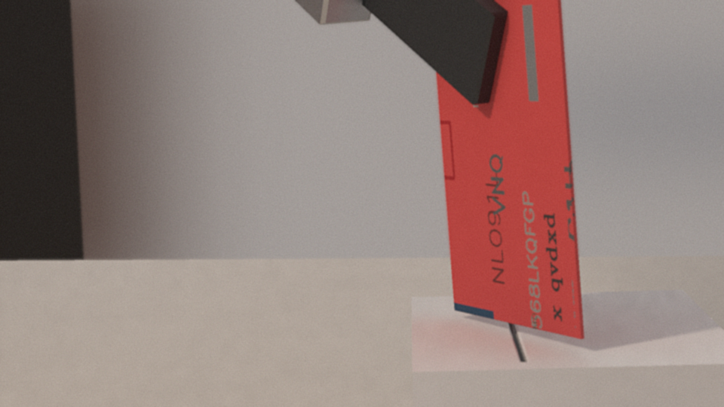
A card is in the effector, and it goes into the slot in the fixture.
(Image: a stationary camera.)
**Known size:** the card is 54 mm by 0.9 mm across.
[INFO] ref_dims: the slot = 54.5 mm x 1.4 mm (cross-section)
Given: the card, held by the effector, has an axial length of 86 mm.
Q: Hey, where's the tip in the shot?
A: (515, 324)
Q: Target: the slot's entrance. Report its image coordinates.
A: (516, 337)
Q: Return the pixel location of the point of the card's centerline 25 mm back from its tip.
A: (507, 220)
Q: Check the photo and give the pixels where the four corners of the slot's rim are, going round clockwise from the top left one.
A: (506, 317), (512, 317), (527, 360), (520, 360)
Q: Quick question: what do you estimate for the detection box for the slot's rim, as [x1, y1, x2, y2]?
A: [506, 317, 527, 360]
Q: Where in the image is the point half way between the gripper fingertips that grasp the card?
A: (502, 59)
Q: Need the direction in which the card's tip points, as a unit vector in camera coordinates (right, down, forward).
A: [0.08, 0.99, 0.11]
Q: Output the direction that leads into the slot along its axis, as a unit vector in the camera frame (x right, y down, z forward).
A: [0.03, 0.99, 0.11]
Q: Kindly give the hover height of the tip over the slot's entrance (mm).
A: 2.6
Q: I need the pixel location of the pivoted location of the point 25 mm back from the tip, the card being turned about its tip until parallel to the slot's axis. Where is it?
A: (513, 219)
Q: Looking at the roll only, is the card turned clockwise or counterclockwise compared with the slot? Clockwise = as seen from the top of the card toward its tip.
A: Counterclockwise
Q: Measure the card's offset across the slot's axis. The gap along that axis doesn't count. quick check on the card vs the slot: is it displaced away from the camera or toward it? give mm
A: away from the camera, 3.5 mm
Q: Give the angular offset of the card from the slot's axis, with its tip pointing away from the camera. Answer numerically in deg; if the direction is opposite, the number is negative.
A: 0
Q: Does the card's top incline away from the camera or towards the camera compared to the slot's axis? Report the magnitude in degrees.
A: 0°
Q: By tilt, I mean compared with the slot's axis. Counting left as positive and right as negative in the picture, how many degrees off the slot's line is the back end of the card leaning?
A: 3°
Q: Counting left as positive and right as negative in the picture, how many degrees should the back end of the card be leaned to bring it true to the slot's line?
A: -3°
